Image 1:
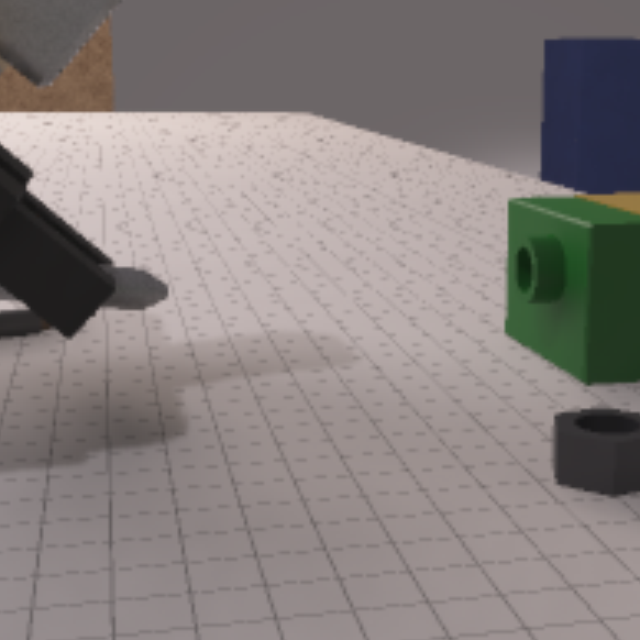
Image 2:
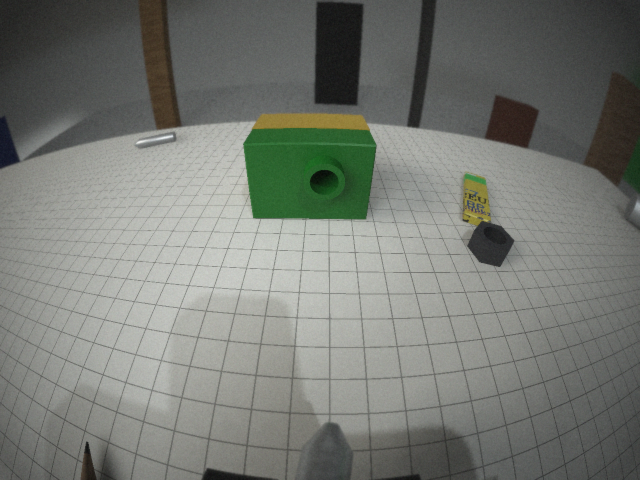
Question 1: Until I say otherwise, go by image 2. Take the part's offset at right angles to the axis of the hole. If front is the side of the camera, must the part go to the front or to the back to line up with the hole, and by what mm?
To the front, 1.8 mm.

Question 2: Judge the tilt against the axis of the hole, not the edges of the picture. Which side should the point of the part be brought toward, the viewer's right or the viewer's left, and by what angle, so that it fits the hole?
The viewer's left, 9°

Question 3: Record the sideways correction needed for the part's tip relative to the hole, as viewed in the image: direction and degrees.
Left, 9°

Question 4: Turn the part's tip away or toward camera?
toward
